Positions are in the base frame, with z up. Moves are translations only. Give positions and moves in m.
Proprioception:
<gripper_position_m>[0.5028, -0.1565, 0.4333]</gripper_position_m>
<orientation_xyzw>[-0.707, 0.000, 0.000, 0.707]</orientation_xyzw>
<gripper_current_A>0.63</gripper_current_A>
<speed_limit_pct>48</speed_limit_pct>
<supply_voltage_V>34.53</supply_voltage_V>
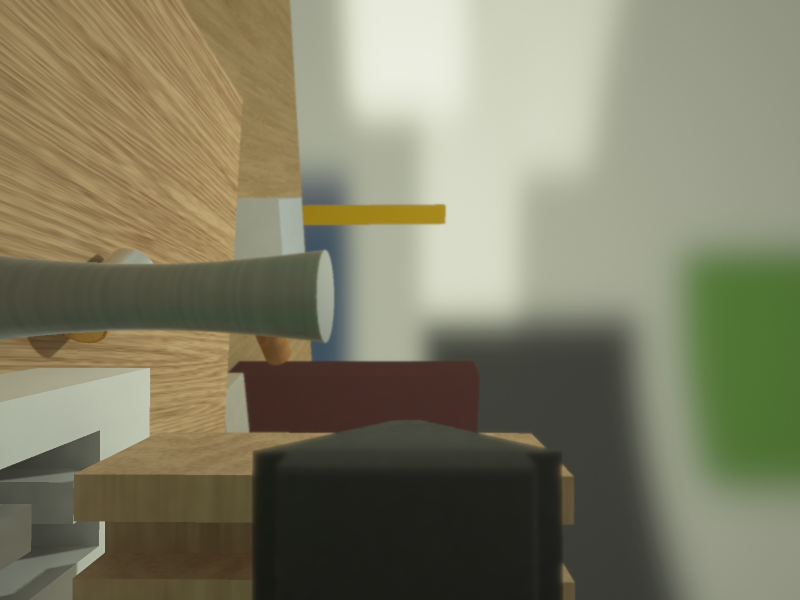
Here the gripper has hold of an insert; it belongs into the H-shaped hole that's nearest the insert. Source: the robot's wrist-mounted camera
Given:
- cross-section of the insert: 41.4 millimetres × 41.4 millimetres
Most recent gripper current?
0.63 A
